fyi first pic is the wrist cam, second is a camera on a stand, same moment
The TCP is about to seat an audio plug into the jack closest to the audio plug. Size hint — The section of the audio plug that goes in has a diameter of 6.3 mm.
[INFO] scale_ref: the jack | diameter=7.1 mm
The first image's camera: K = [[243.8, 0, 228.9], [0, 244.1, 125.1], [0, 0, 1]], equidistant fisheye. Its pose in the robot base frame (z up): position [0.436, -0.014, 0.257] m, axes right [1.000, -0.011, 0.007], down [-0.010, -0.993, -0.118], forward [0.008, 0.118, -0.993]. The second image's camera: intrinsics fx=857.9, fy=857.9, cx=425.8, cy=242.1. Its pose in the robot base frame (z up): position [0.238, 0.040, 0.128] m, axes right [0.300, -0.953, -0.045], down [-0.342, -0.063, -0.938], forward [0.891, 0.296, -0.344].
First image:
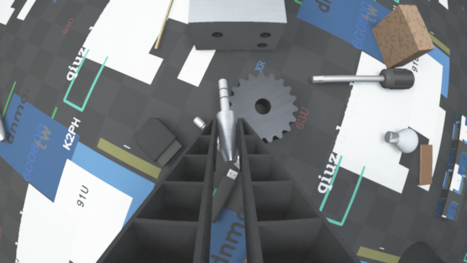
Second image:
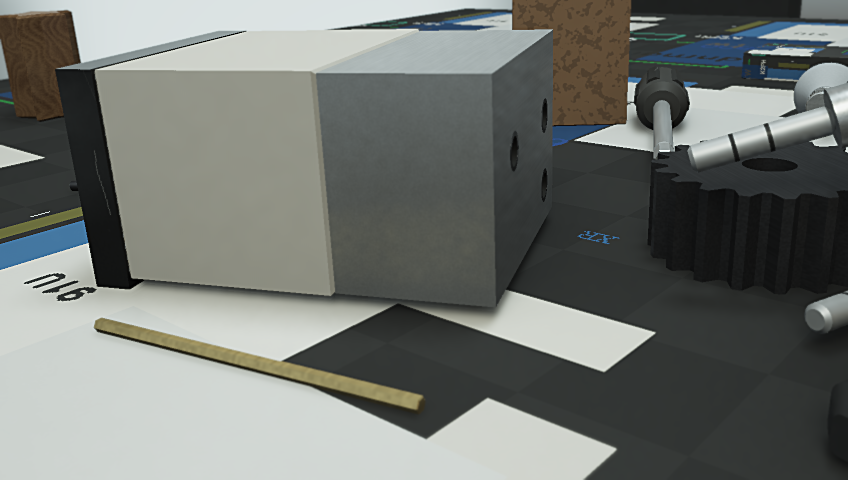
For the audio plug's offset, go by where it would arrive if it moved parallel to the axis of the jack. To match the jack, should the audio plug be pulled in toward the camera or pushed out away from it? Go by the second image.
Pulled in
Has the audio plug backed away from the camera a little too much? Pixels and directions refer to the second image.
Yes
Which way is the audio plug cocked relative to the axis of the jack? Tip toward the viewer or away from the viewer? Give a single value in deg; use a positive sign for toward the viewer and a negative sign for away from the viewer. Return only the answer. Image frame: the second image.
0
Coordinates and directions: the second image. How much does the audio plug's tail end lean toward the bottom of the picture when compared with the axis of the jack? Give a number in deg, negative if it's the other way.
-19
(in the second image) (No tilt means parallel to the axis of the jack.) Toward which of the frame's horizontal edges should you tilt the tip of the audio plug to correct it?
Toward the top edge
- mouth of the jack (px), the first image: [217, 34]
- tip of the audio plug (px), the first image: [222, 80]
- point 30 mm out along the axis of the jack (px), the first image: [217, 68]
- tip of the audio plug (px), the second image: [690, 160]
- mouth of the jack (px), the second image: [514, 151]
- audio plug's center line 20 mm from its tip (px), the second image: [783, 133]
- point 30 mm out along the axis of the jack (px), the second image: [647, 155]
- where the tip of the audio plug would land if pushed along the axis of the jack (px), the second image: [518, 154]
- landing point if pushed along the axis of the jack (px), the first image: [222, 35]
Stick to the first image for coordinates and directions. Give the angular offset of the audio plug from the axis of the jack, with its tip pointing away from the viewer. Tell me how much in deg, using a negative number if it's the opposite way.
+18
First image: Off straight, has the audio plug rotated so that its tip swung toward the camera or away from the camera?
Away from the camera
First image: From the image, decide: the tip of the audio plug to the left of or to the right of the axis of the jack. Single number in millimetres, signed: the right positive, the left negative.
+4.3
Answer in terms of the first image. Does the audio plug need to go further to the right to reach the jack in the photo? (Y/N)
N
